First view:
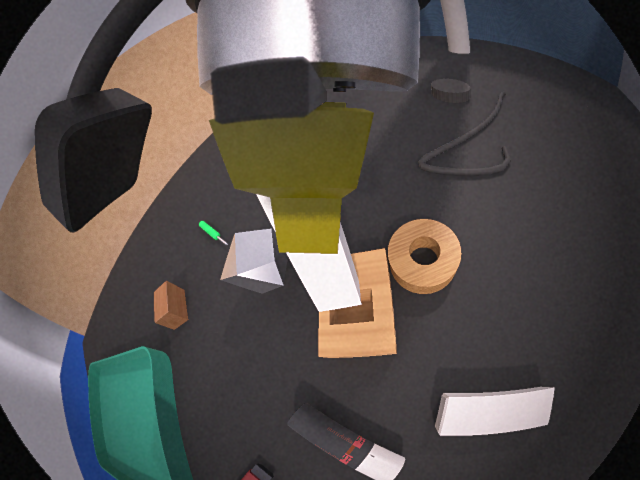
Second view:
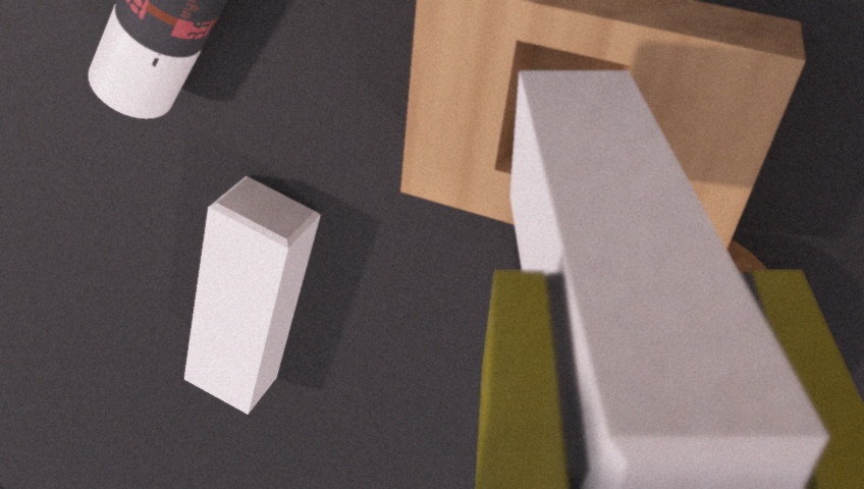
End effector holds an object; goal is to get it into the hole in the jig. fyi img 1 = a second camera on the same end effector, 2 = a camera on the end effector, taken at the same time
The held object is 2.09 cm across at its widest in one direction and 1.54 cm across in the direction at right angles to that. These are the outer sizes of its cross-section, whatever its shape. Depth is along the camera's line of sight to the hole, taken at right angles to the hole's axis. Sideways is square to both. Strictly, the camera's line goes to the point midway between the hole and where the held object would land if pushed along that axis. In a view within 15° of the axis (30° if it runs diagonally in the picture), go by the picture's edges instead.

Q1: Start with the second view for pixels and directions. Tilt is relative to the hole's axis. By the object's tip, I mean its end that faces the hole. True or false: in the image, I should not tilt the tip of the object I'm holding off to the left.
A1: True

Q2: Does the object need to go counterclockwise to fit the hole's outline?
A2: No

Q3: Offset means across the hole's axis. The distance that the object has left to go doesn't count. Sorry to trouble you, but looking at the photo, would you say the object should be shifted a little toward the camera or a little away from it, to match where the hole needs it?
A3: away

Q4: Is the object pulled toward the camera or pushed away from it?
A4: pulled

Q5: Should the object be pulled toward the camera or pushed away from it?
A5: pushed

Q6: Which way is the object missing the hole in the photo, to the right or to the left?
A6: It's missing it to the right.

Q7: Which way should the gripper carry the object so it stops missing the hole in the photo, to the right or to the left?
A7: It should carry it to the left.
